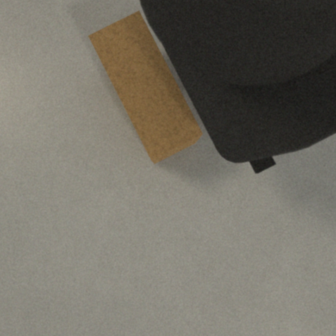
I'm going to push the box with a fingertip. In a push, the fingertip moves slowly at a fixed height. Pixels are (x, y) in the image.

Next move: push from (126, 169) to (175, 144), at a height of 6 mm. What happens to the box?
It slides, and turns counterclockwise by about 30° (seen from above).
